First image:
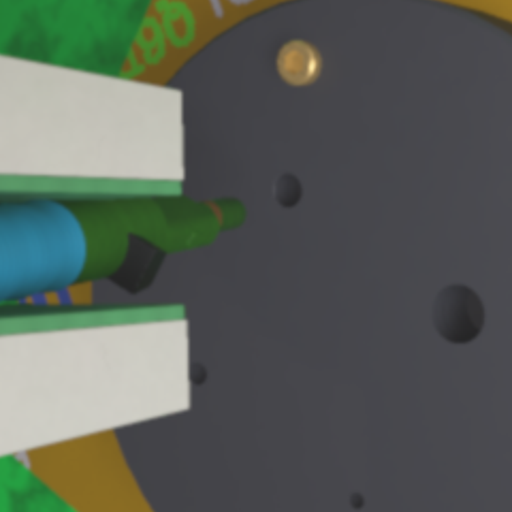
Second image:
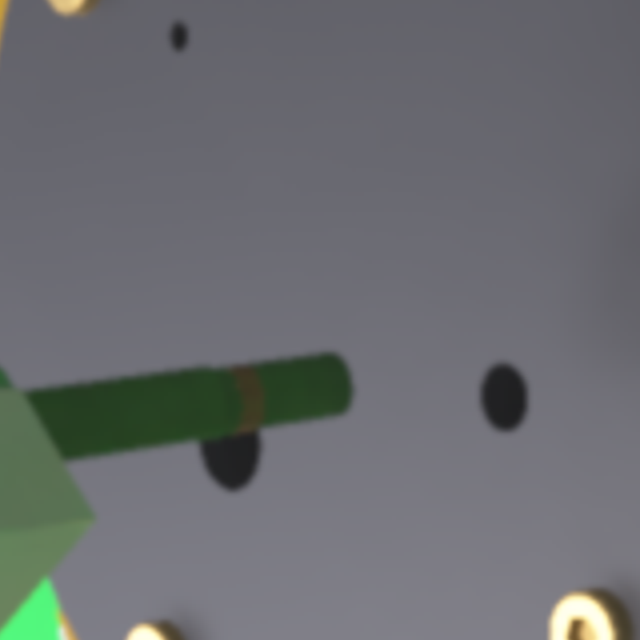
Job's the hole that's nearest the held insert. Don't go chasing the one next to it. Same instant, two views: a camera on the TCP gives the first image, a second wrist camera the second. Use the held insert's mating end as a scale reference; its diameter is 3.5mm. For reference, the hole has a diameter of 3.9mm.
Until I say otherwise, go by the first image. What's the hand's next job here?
Tilt the held insert's tail end 3° up in the image and 10° away from the camera, pivoting on its tip. Move the held insert 2 mm up in the image. Then slide it straight in.
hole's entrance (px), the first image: (287, 190)
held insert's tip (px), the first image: (231, 212)
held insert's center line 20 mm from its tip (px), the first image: (120, 232)
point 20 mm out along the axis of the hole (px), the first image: (162, 195)
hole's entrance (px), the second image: (503, 397)
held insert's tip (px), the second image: (337, 383)
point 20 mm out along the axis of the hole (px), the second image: (203, 424)
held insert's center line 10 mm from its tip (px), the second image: (160, 409)
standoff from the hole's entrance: 10 mm
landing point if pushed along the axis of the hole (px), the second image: (482, 372)
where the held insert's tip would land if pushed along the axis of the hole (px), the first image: (291, 209)
